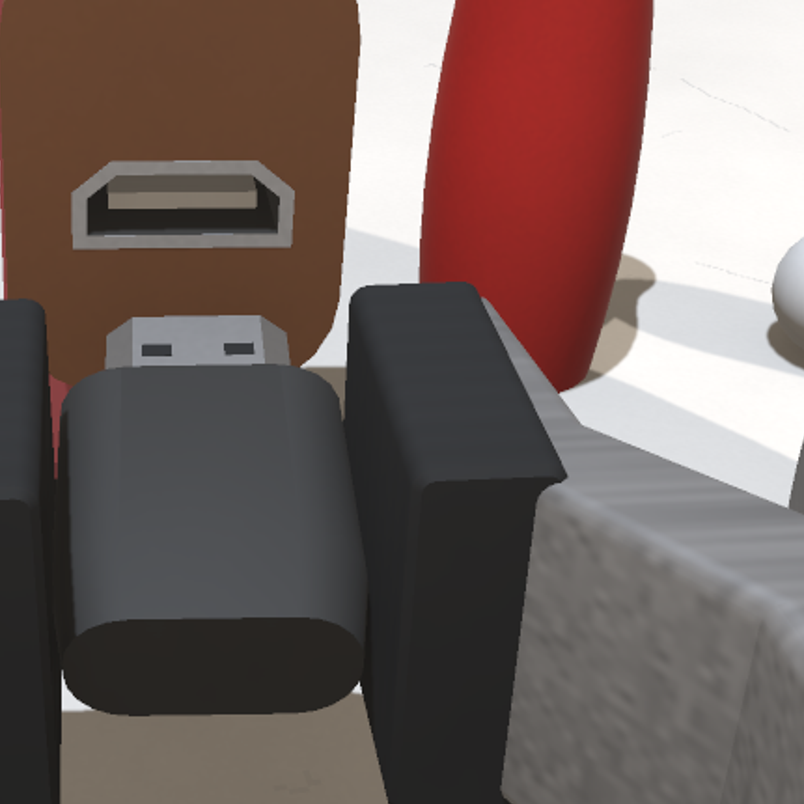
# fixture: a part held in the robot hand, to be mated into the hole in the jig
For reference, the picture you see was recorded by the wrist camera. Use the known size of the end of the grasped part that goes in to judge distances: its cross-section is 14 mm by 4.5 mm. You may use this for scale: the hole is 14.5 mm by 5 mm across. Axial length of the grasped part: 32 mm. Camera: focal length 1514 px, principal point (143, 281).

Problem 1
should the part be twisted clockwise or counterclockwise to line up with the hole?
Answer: clockwise
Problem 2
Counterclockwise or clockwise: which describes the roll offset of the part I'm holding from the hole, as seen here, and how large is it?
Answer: Counterclockwise, 2°.
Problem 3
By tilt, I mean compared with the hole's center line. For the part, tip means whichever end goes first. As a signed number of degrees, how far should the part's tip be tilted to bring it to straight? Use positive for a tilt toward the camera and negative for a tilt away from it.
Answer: -9°
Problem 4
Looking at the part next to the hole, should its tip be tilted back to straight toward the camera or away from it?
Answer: Its tip should be tilted back away from the camera.
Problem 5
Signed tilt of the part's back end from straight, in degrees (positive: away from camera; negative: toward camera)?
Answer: +9°
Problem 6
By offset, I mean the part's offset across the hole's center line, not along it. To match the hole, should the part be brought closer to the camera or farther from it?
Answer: Closer
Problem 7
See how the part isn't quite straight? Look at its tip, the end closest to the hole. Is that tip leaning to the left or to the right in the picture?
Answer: Right
